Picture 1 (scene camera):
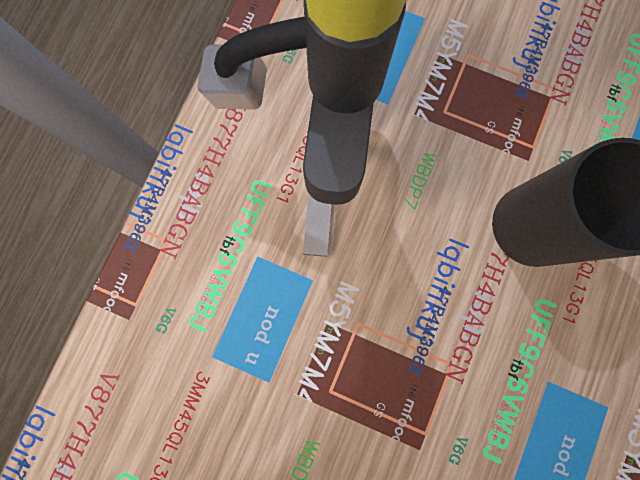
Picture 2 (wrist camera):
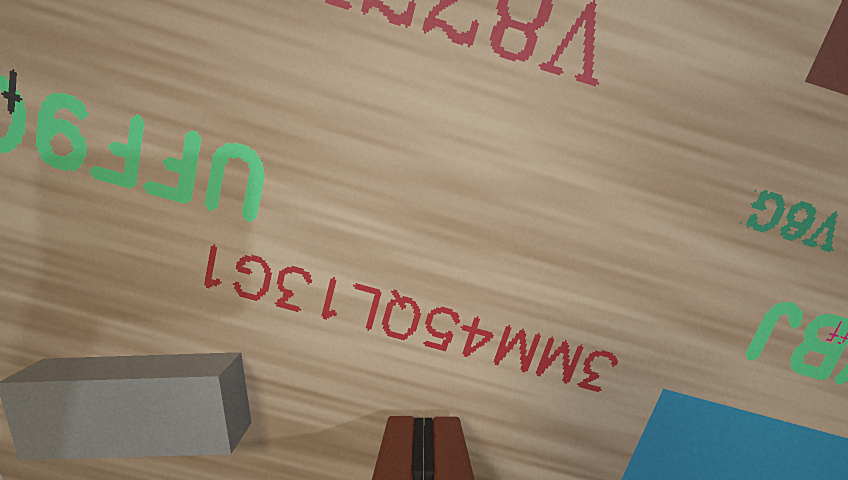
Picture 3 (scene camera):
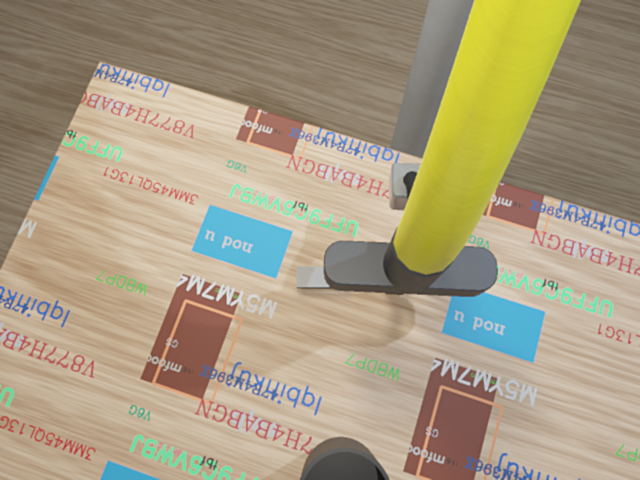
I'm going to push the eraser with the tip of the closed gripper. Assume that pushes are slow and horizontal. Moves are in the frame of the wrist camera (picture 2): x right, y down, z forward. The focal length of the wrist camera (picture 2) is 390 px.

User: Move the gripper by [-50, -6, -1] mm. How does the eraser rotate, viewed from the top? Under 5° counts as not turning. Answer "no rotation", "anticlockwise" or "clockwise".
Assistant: no rotation

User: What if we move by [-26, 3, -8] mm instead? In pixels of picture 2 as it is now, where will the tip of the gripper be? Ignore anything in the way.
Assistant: [309, 464]

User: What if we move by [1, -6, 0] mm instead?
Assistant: [426, 408]
